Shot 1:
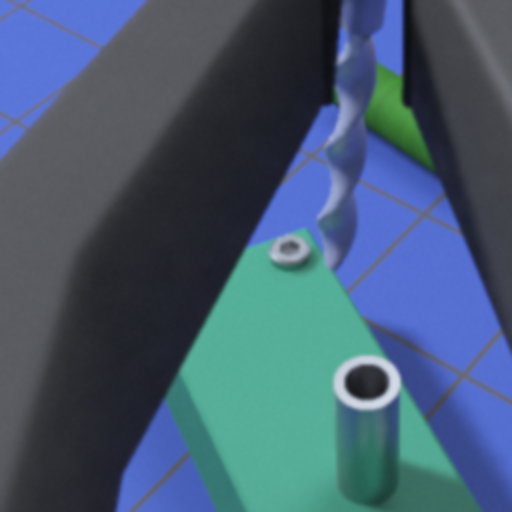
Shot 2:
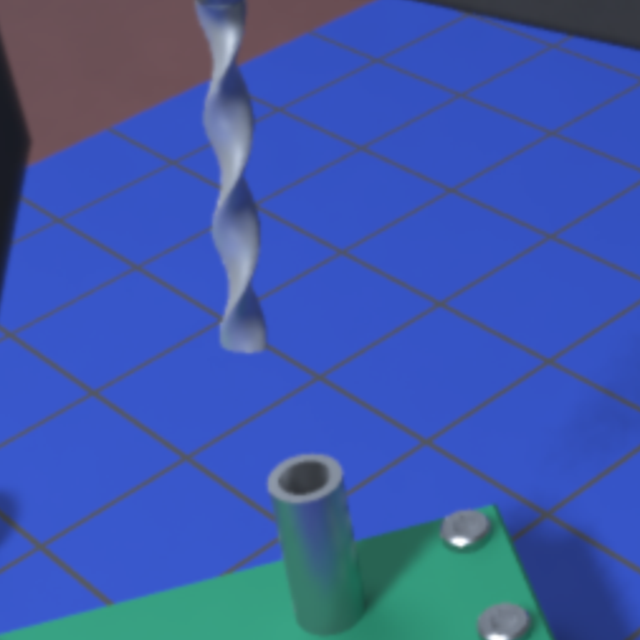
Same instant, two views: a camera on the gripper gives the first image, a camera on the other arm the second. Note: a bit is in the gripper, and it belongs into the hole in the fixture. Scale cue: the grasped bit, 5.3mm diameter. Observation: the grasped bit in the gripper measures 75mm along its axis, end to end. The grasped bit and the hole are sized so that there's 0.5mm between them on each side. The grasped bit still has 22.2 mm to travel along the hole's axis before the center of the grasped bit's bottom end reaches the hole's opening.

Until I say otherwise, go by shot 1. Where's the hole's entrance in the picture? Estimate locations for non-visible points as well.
(367, 382)

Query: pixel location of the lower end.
(333, 254)

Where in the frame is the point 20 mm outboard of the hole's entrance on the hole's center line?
(366, 280)

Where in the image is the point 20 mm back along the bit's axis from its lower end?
(345, 150)

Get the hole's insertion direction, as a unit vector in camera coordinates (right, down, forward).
[-0.01, 0.82, 0.58]

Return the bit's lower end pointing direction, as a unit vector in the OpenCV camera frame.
[-0.11, 0.76, 0.64]

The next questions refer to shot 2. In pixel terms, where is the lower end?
(244, 346)

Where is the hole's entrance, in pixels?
(304, 477)

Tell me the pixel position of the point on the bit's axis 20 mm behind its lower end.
(233, 187)

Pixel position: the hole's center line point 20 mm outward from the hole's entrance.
(277, 341)

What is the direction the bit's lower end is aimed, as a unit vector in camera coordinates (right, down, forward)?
[0.00, 0.90, 0.43]

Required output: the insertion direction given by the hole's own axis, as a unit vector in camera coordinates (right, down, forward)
[0.10, 0.86, 0.50]

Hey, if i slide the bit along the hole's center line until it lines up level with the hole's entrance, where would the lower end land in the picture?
(276, 500)

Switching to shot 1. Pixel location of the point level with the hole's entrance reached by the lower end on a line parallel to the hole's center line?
(336, 368)

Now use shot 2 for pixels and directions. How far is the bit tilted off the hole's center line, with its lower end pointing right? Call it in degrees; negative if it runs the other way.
-6.7

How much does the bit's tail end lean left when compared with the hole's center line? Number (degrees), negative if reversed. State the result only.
-6.7

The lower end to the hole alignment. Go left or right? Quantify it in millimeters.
Right, 3.9 mm

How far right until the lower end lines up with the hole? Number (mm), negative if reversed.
3.9

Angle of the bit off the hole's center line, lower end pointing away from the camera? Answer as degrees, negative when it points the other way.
-2.9

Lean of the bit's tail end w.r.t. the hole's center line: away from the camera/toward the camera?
Away

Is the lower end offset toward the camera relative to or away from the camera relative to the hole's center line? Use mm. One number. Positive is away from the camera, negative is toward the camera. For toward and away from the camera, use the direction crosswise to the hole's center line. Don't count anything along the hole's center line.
-3.0

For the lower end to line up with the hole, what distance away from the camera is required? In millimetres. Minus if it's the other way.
3.0
